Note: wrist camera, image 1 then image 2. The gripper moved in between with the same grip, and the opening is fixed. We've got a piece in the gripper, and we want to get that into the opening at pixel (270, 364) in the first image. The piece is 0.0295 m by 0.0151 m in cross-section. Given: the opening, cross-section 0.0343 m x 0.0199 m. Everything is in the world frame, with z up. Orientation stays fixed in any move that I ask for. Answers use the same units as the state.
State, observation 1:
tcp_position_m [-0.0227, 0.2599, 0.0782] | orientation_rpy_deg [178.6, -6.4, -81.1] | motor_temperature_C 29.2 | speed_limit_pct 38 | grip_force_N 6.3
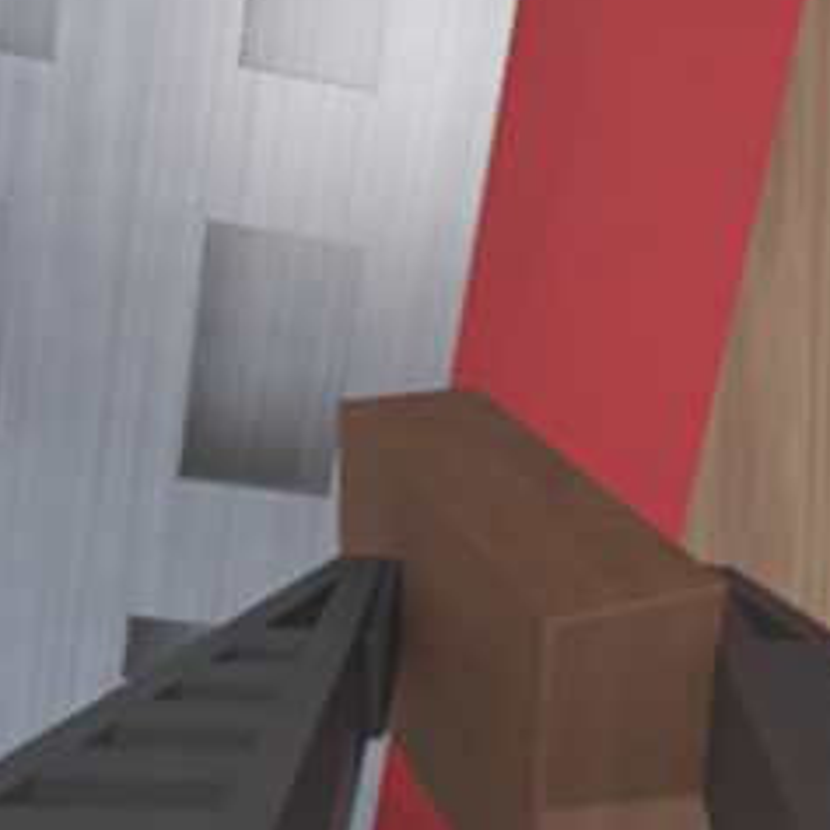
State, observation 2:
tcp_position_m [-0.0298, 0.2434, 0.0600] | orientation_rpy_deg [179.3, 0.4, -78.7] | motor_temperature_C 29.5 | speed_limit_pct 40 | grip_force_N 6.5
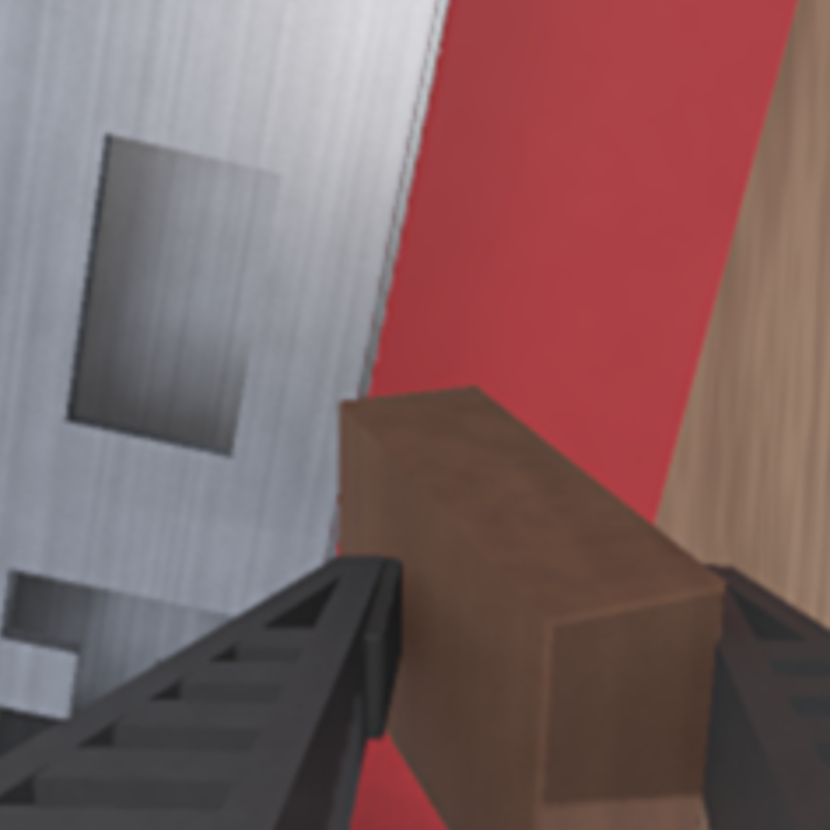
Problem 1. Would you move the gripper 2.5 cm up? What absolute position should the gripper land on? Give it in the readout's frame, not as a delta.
[-0.0298, 0.2434, 0.0850]
